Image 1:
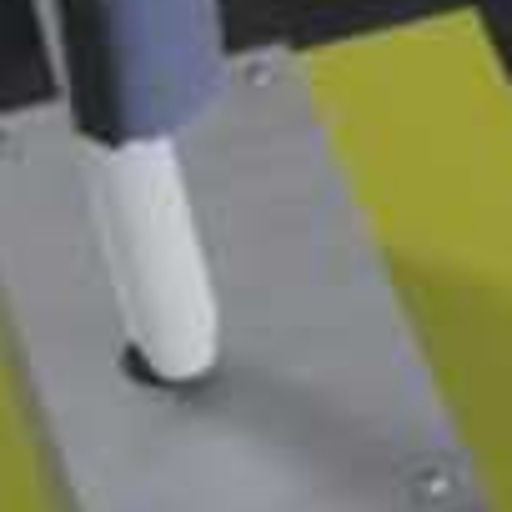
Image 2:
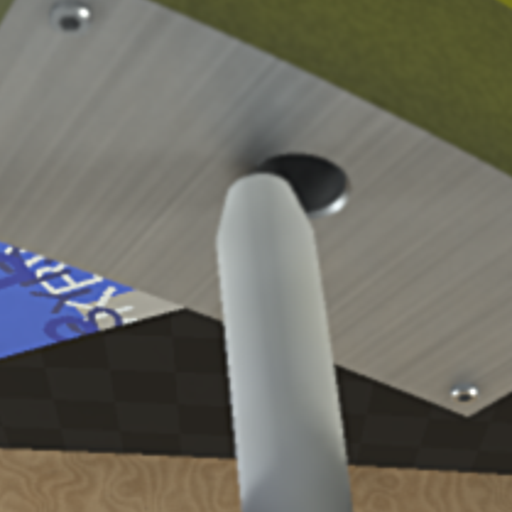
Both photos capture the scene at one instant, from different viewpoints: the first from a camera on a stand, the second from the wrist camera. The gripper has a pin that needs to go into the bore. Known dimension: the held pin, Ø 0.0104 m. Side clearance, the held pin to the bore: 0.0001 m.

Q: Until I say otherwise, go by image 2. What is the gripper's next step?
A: Swing the pin's back end 7.5° left, pivoting on its tip. Shift the pin 4.3 mm right and 1.2 mm to the far side. Then guide it straight in.
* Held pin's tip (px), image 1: [183, 360]
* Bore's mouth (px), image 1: [166, 352]
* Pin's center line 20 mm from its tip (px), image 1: [147, 229]
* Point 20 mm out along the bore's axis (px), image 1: [147, 230]
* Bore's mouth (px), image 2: [298, 187]
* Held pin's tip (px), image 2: [259, 194]
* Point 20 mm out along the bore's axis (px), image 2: [294, 337]
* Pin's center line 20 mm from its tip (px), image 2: [278, 346]
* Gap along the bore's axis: 2.2 mm
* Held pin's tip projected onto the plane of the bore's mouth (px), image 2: [259, 179]
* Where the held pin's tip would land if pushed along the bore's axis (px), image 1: [185, 373]
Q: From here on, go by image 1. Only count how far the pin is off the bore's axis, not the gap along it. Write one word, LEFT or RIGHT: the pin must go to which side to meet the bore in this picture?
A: LEFT
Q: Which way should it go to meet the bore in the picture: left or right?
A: Left
